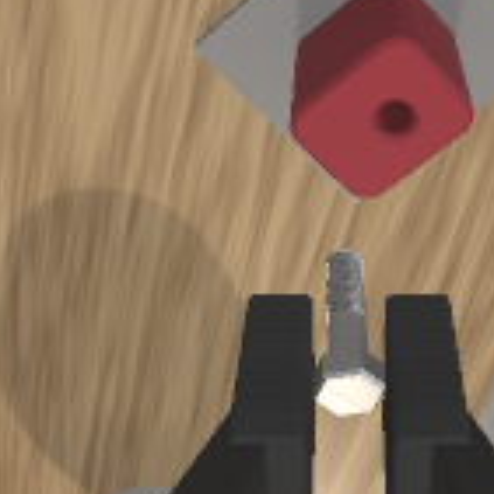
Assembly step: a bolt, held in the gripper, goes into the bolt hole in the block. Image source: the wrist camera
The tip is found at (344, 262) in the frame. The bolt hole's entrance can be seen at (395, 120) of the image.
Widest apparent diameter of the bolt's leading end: 37 px
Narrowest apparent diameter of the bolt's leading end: 27 px
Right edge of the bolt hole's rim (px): (414, 119)
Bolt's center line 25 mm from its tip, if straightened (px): (345, 366)
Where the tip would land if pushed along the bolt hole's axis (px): (343, 129)

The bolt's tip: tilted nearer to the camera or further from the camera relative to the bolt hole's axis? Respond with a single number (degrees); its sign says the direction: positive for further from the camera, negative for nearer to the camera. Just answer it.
-9

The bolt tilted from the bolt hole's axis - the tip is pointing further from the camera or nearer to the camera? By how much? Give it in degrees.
Nearer, 9°

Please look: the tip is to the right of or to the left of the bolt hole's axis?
Left

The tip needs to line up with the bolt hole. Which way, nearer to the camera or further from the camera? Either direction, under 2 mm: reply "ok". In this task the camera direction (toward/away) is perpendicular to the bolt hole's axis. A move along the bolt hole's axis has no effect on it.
ok

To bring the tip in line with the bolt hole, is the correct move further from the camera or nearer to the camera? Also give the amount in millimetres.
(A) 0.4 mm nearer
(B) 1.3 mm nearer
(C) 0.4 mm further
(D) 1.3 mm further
B
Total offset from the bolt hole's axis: 10.1 mm
